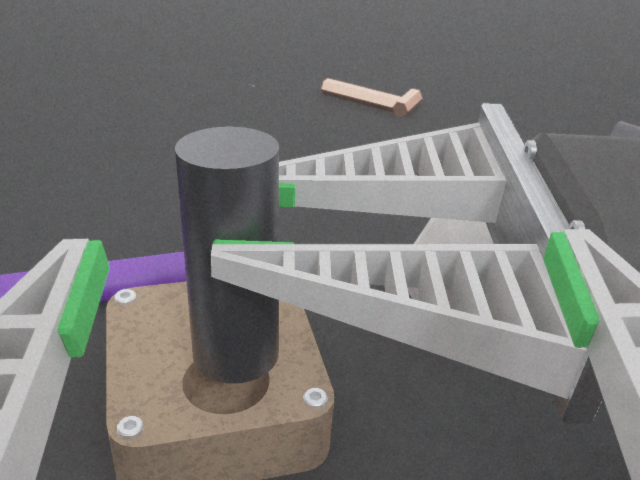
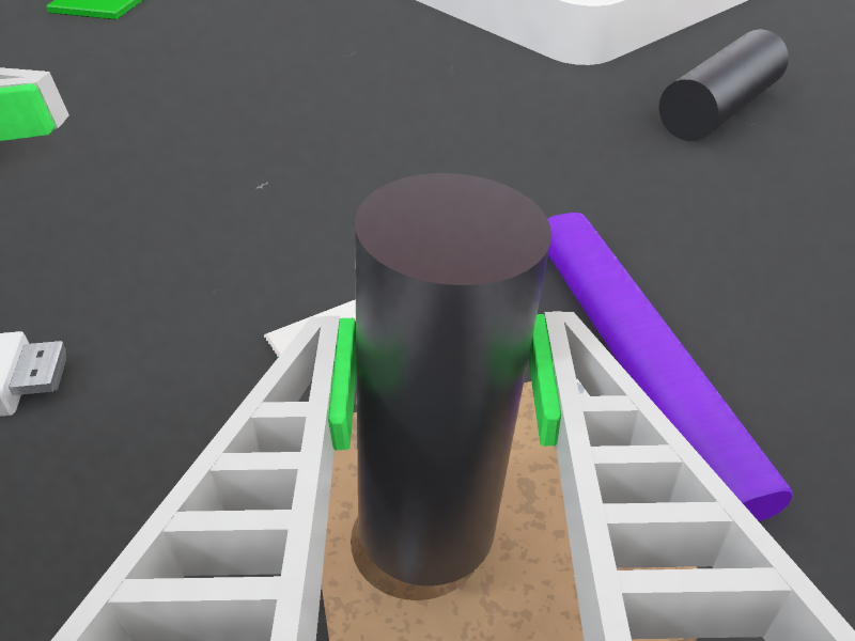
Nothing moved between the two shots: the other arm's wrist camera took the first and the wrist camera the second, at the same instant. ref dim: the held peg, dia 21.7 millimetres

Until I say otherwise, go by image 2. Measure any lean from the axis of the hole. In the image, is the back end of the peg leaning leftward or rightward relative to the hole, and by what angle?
Rightward, 3°
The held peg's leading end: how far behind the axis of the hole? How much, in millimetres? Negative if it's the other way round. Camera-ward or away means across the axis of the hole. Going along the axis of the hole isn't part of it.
-2.5
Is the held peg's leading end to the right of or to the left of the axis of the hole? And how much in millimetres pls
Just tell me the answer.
Right, 1.5 mm
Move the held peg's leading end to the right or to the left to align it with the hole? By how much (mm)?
Left, 1.5 mm
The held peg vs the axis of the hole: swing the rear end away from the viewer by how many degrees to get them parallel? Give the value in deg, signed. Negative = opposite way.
-1
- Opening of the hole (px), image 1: [226, 380]
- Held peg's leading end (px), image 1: [236, 353]
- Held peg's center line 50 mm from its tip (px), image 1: [228, 176]
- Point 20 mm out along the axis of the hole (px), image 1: [224, 322]
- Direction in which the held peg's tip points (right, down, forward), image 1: [-0.03, 0.85, 0.52]
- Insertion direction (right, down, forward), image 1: [-0.06, 0.82, 0.57]
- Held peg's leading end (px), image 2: [426, 523]
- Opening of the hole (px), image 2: [417, 537]
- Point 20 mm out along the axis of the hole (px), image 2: [416, 465]
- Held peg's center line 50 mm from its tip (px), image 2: [448, 274]
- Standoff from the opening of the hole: 8.2 mm
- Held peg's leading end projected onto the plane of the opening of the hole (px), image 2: [426, 551]
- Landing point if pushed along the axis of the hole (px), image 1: [236, 376]
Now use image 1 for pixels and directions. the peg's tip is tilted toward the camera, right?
yes
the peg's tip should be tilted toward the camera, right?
no
